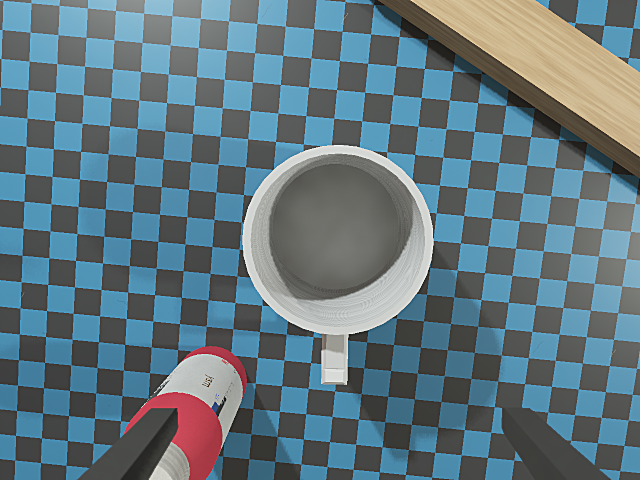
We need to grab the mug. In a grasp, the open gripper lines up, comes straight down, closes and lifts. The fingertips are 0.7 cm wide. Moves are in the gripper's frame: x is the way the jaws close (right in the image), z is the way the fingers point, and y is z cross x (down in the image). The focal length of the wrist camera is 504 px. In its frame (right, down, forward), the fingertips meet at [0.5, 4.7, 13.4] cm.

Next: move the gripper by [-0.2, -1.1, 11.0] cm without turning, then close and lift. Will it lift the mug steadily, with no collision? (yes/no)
yes

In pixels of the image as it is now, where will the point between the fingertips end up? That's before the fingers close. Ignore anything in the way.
[331, 293]

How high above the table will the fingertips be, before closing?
5.8 cm

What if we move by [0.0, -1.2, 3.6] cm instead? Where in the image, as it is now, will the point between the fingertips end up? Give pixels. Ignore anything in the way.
[336, 334]

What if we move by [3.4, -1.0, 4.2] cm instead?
[434, 336]

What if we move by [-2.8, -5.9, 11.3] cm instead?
[276, 193]

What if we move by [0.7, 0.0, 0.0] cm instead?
[363, 417]
